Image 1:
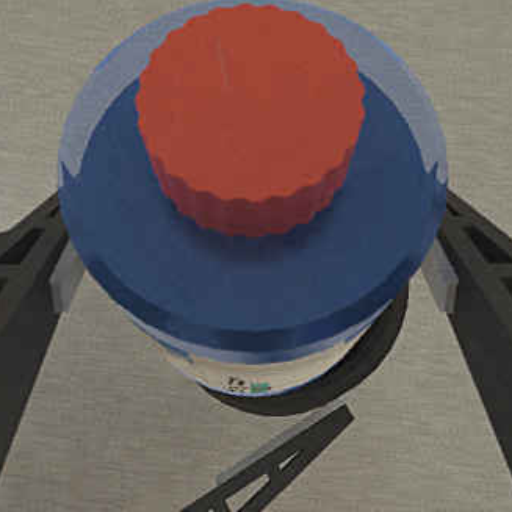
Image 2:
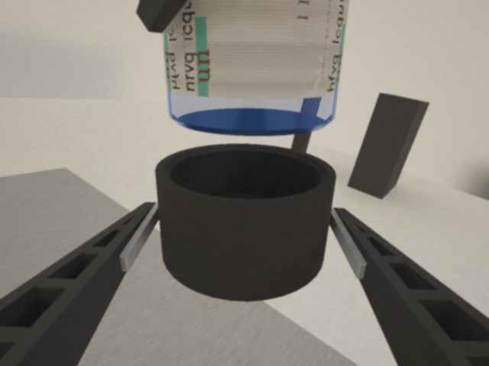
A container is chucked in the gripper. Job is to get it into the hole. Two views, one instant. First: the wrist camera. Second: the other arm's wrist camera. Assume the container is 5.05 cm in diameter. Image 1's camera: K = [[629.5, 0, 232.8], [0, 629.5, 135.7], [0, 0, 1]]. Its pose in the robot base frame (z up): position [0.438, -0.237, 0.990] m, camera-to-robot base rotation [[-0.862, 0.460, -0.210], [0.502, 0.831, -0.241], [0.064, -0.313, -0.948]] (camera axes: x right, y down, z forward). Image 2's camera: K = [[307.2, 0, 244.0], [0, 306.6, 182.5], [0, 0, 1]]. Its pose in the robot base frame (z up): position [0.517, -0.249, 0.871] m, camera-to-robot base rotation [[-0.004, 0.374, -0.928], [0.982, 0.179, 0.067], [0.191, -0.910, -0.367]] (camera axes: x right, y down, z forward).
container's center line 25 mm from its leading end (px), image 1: [251, 233]
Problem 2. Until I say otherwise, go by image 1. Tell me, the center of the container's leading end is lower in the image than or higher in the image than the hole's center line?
lower
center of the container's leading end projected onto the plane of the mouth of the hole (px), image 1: [251, 289]
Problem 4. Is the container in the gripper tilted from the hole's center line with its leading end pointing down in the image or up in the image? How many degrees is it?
1° down
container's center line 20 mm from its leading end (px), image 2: [252, 49]
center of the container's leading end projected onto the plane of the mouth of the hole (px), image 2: [249, 173]
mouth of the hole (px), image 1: [277, 268]
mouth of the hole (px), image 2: [245, 165]
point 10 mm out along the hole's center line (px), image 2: [246, 138]
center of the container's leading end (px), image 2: [251, 119]
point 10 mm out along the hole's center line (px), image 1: [279, 256]
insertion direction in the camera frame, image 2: [-0.03, 0.93, 0.37]
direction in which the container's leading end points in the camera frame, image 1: [0.03, 0.45, 0.89]
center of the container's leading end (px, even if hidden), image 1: [252, 270]
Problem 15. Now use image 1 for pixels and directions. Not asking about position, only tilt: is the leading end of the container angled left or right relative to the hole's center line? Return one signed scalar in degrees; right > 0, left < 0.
1
